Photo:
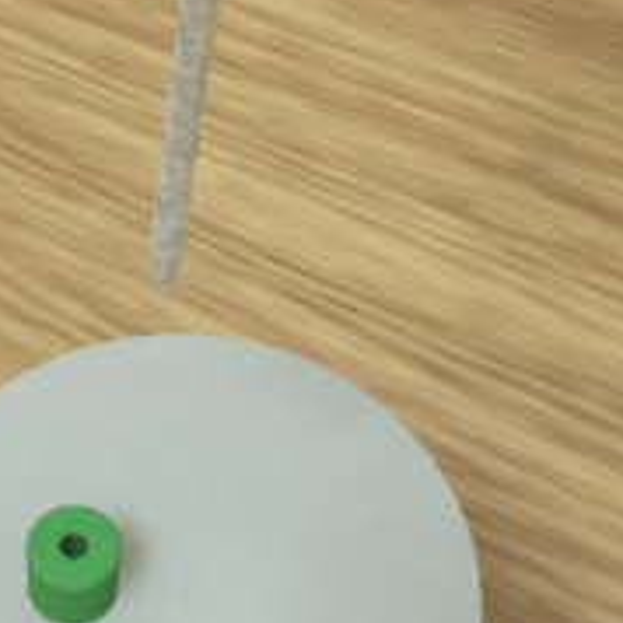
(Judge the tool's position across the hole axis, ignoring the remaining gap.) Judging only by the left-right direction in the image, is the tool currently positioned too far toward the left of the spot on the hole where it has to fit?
No

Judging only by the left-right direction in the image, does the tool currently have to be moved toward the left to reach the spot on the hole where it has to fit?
Yes

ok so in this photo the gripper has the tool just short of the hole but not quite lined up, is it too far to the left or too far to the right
too far to the right
